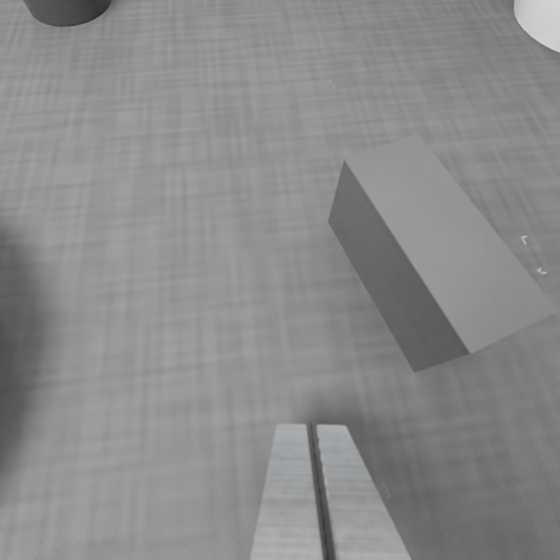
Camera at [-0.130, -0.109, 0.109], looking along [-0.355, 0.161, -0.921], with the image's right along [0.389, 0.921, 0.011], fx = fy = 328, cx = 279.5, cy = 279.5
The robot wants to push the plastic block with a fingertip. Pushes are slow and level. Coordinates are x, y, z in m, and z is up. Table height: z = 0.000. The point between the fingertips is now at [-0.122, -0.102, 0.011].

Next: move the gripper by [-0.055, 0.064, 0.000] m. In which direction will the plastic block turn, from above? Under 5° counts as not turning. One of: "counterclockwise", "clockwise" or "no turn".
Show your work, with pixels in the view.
The push goes from [309, 439] to [406, 206].
In the view, it goes mostly up.
The center of mass is at [416, 255]. Projected to the push's height, it's at [409, 264].
The push's line passes left of the center of mass.
Pushing up, left of the center of mass, turns it clockwise.
Answer: clockwise
